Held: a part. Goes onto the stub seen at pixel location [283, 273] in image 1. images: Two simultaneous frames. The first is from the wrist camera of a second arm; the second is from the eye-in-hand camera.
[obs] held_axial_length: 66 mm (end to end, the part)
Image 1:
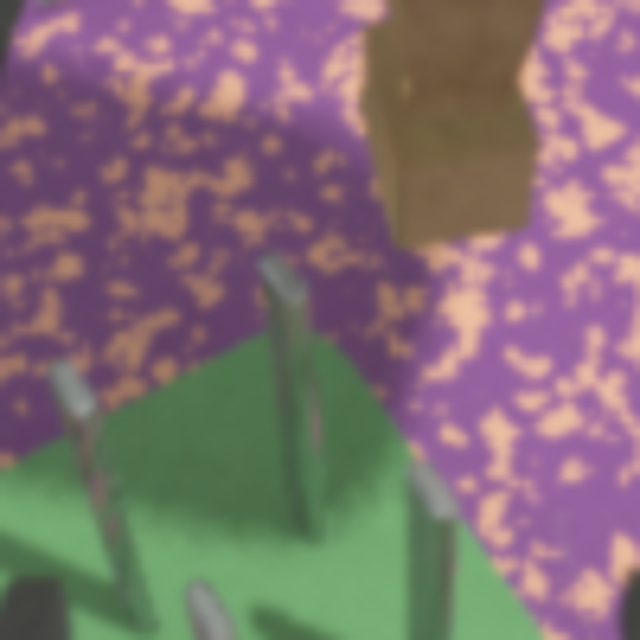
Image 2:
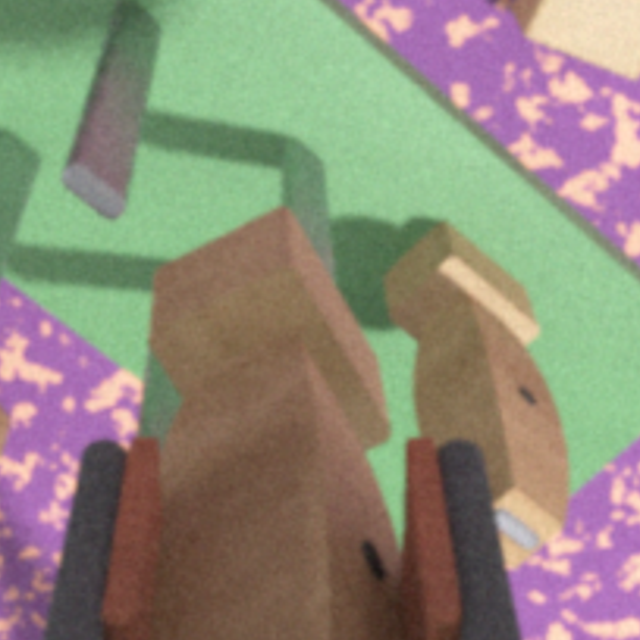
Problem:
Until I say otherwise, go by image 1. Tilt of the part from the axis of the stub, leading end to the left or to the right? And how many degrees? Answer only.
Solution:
2 degrees left

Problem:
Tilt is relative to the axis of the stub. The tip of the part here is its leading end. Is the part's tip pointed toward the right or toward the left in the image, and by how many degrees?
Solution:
Toward the left, 2°

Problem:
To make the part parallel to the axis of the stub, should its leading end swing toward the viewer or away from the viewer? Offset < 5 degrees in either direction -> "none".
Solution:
none

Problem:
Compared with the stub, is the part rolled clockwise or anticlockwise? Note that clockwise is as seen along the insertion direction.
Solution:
Clockwise

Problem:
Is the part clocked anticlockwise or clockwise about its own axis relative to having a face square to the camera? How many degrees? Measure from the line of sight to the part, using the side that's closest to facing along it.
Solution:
16 degrees anticlockwise

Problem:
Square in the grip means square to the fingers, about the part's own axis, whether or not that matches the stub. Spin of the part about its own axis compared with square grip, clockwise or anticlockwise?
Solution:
Anticlockwise

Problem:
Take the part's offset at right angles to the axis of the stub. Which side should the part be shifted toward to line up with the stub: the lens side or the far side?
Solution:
the far side

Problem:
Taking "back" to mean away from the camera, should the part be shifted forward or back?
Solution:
back
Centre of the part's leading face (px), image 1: [443, 169]
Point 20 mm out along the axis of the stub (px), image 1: [273, 170]
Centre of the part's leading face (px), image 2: [267, 318]
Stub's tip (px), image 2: [93, 195]
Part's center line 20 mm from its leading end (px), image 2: [273, 426]
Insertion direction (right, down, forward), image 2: [-0.01, -0.38, 0.92]
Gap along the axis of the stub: 27.9 mm
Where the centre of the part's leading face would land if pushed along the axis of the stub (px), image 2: [267, 199]
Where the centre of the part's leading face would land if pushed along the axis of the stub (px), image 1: [439, 314]
